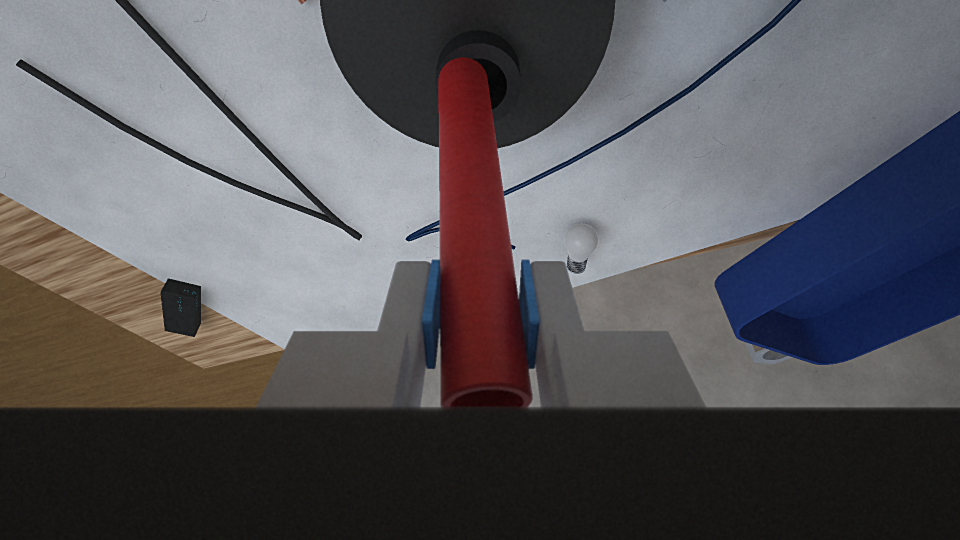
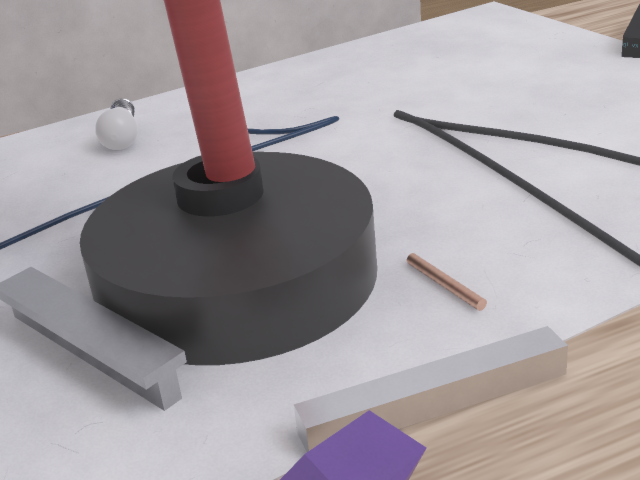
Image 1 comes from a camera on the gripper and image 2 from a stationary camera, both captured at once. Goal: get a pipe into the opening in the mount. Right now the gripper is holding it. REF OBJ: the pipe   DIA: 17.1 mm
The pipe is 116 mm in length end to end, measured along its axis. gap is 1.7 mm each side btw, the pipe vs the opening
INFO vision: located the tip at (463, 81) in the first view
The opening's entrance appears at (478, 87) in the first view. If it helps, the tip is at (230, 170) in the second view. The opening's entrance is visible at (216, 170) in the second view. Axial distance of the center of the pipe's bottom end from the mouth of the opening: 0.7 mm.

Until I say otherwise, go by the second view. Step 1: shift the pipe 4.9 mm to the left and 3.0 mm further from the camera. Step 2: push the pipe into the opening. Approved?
No. Tilt the pipe's tail end 3 degrees to the right, pivoting on its tip. Then make that move, and slide it straight in.
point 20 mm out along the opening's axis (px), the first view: (478, 119)
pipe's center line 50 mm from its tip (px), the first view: (469, 174)
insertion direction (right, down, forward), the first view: [0.00, -0.78, 0.63]
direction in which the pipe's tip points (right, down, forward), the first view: [-0.06, -0.78, 0.63]
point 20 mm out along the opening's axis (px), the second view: (207, 116)
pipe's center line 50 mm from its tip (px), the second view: (198, 28)
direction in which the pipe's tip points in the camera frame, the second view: [0.15, 0.86, 0.49]
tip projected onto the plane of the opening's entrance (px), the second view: (230, 171)
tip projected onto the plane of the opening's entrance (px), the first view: (463, 80)
